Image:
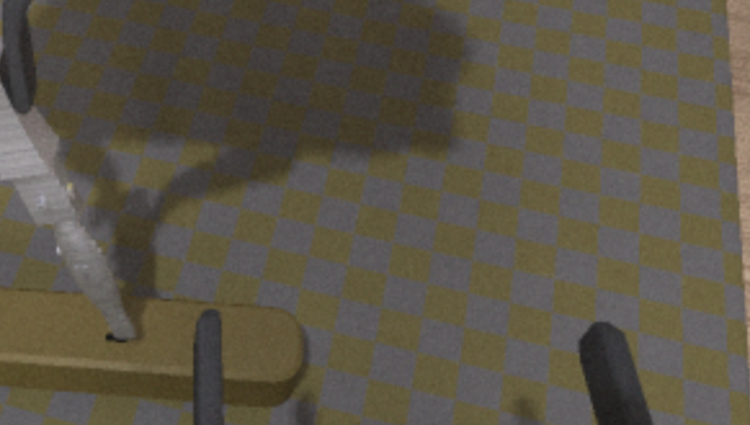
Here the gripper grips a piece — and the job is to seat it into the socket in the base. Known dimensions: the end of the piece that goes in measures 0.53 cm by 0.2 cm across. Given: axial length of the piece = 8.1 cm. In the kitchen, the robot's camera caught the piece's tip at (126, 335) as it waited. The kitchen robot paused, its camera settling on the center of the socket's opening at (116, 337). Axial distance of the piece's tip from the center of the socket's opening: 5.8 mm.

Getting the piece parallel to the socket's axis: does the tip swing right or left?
left

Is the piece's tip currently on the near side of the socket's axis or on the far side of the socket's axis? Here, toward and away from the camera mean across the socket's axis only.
near side

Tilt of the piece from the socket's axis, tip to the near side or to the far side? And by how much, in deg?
10° to the near side

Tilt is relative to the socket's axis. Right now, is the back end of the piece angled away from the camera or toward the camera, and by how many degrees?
Away from the camera, 10 degrees

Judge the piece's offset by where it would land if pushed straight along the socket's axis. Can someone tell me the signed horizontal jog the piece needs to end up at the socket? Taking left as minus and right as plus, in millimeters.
-2.3 mm

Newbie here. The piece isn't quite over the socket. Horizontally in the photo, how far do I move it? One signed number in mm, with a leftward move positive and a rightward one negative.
+2.3 mm

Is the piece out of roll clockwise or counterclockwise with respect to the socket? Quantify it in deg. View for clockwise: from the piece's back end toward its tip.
Unclear from this view: somewhere between 14° clockwise and 17° counterclockwise. A closer look or another angle would help.

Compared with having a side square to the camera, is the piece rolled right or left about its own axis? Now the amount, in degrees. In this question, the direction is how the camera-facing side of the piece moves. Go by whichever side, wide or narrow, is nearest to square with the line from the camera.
Unclear from this view: probably between 51° left and 20° left. I'd look again from closer, or from another side.
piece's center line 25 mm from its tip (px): (89, 267)
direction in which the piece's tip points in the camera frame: [0.31, 0.63, 0.71]
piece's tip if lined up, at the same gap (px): (116, 325)
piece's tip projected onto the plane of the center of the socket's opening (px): (127, 347)
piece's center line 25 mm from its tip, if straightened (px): (123, 278)
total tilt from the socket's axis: 19°
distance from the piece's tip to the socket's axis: 3.5 mm
